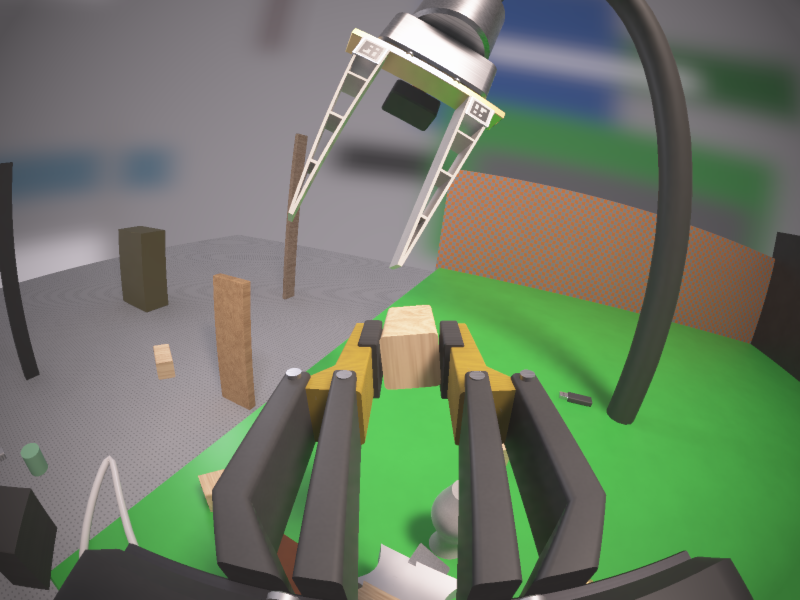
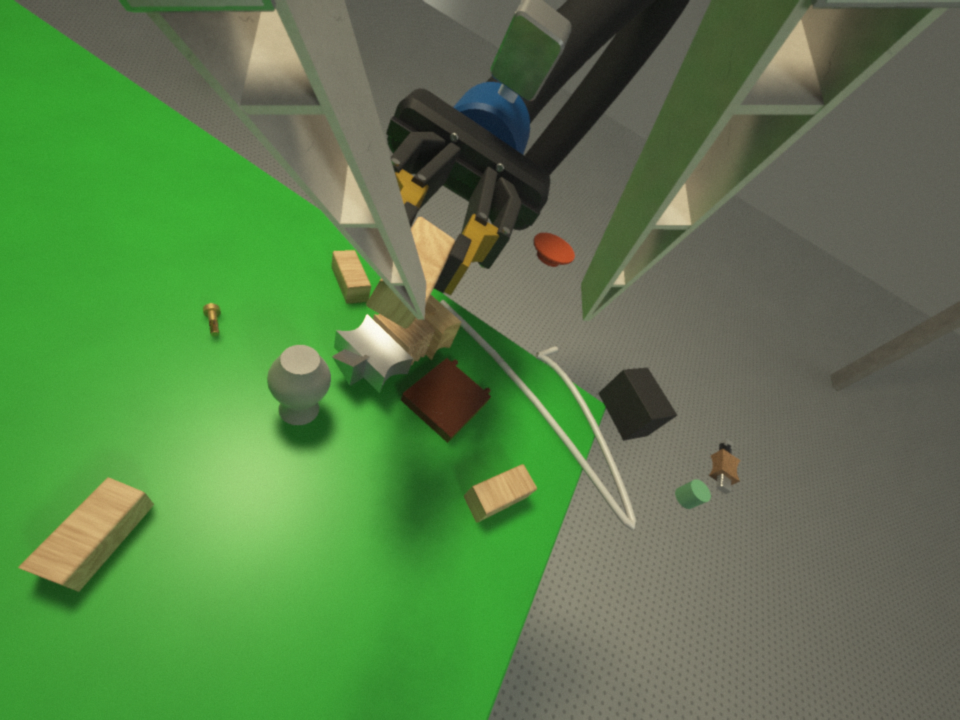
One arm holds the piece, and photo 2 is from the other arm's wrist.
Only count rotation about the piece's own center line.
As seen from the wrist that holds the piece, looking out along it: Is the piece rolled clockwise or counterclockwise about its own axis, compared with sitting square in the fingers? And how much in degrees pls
5° counterclockwise

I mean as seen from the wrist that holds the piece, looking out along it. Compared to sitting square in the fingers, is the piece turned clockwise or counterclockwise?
Counterclockwise
